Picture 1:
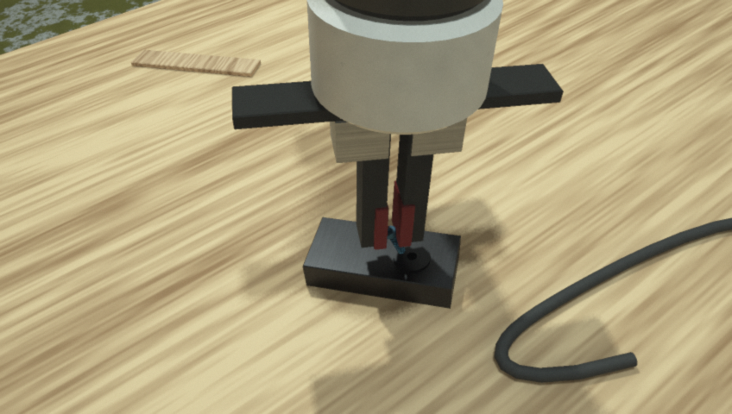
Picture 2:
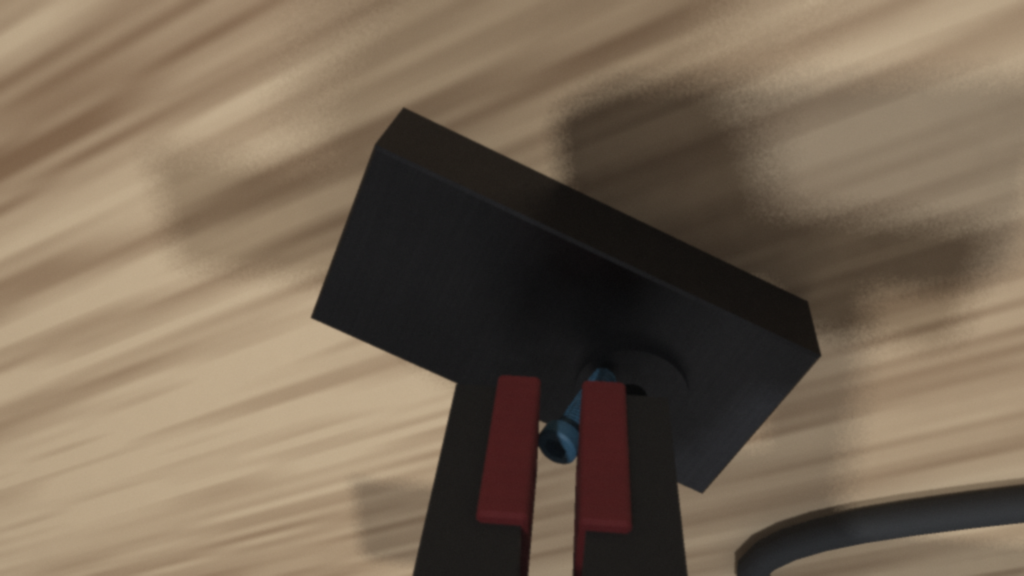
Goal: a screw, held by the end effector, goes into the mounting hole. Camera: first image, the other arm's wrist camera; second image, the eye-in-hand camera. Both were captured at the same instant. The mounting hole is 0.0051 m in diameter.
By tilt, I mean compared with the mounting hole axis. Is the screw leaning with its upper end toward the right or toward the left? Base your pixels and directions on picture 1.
Its upper end is leaning toward the left.
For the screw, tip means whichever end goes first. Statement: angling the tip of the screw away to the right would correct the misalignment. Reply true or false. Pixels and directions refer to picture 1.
false
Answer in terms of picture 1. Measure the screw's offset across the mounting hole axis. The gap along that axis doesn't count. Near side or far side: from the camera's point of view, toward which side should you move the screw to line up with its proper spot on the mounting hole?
Near side
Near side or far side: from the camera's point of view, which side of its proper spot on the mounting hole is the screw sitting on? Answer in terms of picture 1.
Far side
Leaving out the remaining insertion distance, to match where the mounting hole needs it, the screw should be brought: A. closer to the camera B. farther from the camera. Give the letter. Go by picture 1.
A
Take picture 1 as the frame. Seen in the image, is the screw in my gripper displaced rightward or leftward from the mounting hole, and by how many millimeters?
Leftward, 5 mm
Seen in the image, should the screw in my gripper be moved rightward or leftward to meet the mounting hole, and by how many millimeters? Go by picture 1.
Rightward, 5 mm
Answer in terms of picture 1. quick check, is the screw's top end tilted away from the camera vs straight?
no
